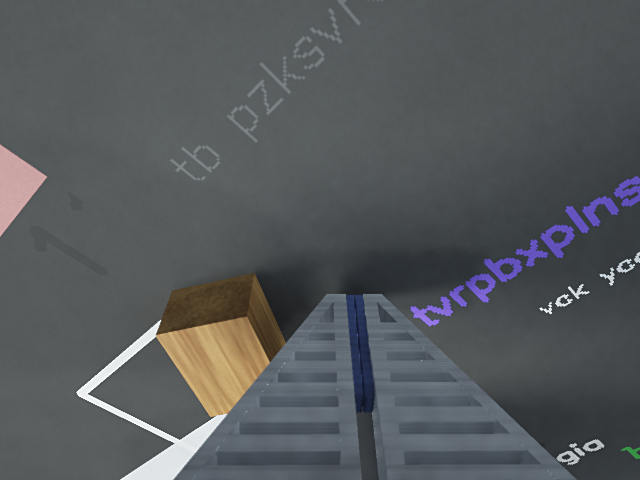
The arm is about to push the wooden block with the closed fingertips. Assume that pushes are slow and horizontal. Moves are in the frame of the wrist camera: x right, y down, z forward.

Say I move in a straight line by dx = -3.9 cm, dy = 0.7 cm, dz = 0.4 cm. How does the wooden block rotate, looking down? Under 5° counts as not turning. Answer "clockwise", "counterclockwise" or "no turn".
counterclockwise

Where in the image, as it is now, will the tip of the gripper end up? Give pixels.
(208, 325)

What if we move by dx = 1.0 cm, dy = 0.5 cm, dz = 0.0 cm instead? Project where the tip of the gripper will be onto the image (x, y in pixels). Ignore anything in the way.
(392, 323)

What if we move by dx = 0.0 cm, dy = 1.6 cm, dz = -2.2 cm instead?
(361, 391)

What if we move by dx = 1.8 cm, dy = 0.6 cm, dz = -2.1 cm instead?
(443, 342)
